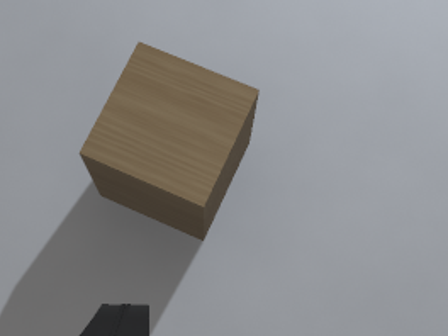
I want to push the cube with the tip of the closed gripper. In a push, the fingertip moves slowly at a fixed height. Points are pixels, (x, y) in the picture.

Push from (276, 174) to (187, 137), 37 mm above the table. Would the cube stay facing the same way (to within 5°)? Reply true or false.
true
